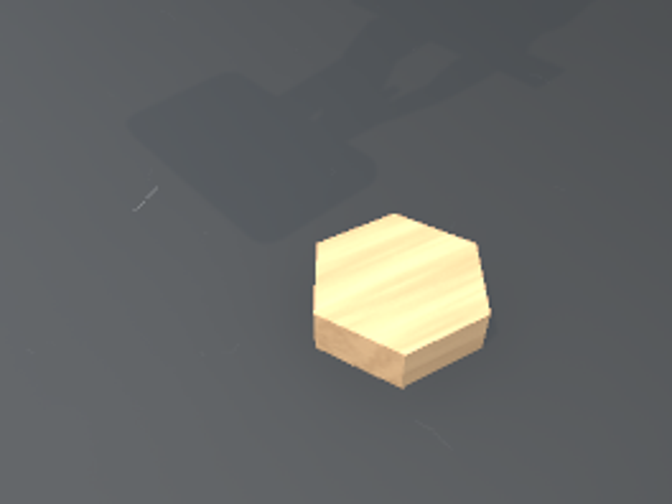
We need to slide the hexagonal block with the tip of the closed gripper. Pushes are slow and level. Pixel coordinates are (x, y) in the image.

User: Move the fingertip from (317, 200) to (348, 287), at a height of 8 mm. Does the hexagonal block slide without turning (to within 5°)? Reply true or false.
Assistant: false
